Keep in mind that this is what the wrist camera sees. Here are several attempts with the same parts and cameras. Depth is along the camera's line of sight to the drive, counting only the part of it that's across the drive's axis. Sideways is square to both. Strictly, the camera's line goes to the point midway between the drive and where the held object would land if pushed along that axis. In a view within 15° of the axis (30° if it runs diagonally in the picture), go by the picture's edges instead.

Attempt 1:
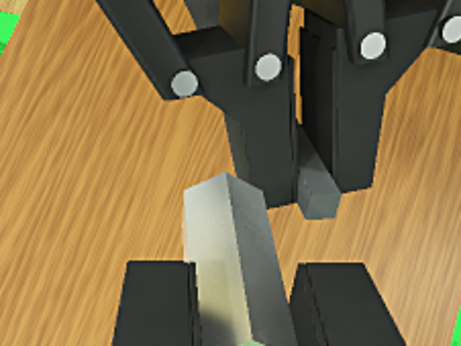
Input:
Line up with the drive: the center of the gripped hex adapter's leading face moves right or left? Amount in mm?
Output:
16.8 mm right
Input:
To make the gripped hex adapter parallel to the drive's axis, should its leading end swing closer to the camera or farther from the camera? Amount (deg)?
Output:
4° closer
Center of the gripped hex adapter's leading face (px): (221, 207)
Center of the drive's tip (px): (323, 206)
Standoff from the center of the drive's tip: 10.8 mm

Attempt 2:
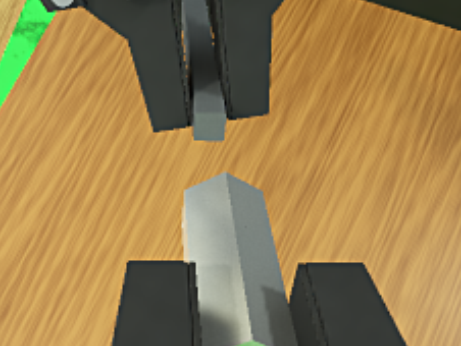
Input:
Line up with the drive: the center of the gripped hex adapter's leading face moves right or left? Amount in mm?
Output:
0.0 mm
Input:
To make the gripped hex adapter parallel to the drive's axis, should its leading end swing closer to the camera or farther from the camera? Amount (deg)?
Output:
0°
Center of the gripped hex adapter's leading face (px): (221, 207)
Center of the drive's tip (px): (209, 127)
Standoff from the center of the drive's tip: 27.1 mm

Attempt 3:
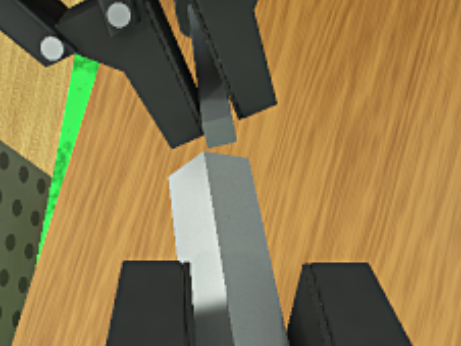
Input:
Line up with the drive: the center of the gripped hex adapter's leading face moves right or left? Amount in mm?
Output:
2.6 mm right
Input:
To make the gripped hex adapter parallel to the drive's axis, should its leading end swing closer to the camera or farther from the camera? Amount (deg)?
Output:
13° farther
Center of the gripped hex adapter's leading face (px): (212, 181)
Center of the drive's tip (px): (219, 132)
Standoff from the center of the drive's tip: 29.1 mm

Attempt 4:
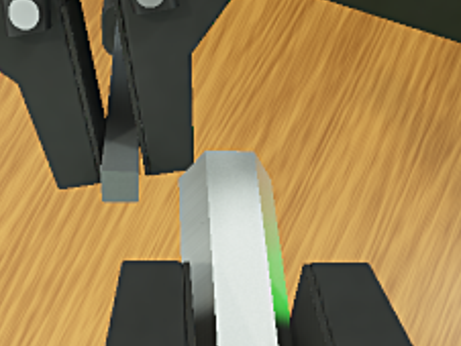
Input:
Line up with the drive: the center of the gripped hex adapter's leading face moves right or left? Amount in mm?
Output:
17.5 mm left
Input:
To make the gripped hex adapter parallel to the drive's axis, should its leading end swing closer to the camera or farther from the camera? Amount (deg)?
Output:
14° farther
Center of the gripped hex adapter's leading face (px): (224, 177)
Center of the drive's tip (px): (119, 187)
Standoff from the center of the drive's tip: 1.7 mm

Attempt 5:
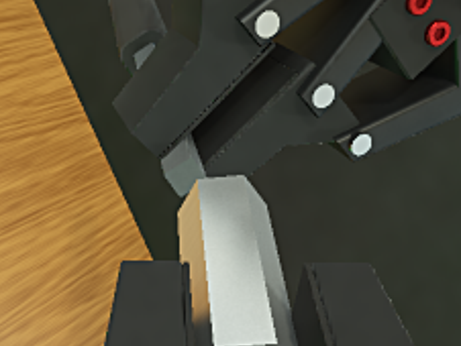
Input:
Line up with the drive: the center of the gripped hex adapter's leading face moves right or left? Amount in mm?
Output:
4.3 mm left
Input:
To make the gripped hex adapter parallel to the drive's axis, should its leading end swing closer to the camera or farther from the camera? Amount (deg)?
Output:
3° farther
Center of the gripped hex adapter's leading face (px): (221, 207)
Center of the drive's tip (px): (186, 177)
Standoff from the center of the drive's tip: 14.2 mm

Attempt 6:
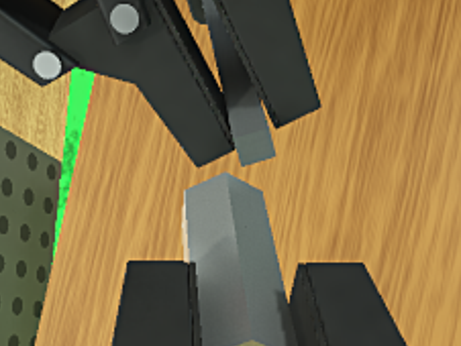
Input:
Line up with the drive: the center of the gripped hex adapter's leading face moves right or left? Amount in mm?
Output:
7.8 mm right
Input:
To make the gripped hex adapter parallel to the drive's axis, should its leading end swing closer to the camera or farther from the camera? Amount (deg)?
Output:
3° closer
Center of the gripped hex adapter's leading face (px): (221, 207)
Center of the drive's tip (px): (255, 147)
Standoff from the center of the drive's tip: 8.2 mm

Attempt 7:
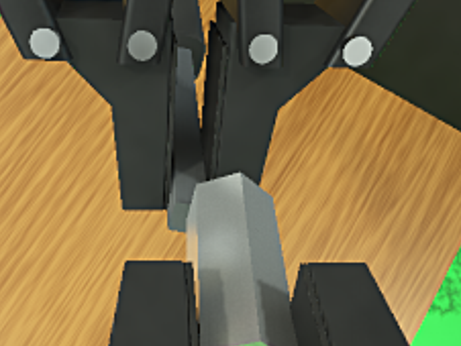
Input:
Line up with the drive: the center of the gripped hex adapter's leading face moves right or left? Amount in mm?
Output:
7.2 mm left
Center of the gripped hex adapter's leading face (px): (228, 207)
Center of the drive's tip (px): (188, 219)
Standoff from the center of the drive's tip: 1.9 mm
